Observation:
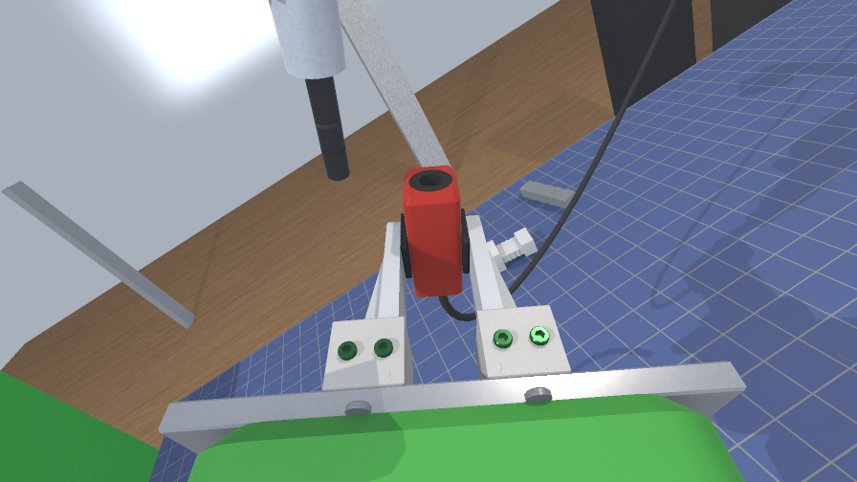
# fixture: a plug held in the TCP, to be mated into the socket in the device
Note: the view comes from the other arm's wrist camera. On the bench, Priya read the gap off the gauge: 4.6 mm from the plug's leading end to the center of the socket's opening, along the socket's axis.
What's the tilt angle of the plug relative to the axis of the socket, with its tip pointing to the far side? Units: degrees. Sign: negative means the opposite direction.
9

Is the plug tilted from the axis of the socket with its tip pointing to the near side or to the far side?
far side

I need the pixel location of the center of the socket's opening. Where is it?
(430, 180)

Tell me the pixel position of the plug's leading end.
(339, 176)

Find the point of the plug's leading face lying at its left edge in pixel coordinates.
(331, 177)

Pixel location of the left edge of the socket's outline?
(418, 182)

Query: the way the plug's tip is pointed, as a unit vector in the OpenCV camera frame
[-0.01, 0.69, 0.73]

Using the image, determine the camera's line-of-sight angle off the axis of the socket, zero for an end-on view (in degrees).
61

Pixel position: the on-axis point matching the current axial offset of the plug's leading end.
(429, 165)

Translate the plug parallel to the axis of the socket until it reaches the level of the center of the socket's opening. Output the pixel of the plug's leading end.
(342, 190)

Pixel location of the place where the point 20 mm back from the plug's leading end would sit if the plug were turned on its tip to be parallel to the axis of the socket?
(321, 104)
